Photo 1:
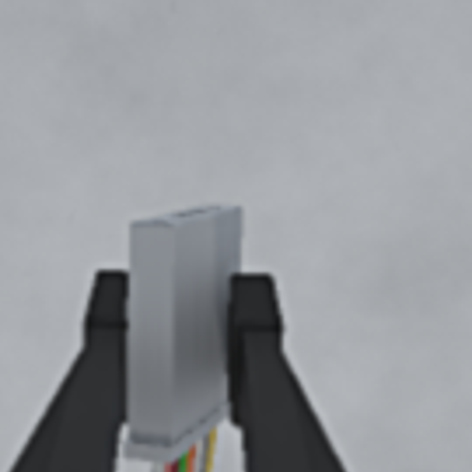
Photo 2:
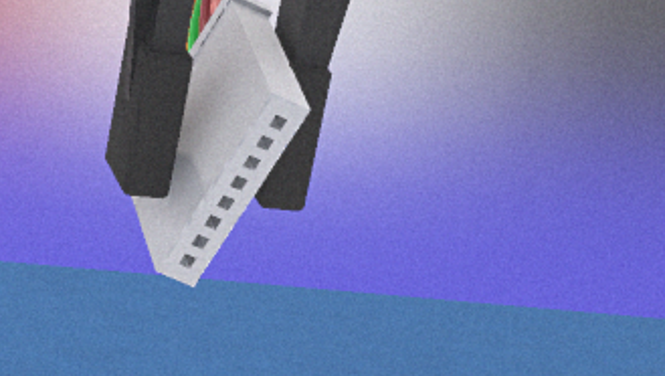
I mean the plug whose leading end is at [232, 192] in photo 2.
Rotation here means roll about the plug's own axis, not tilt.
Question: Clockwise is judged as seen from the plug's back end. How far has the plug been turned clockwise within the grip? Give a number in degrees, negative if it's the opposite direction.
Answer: -19.1
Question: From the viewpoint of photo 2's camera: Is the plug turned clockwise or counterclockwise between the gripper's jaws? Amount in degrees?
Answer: 19.1° clockwise
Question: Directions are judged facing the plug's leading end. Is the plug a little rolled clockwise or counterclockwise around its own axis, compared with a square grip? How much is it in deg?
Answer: 19.1° clockwise
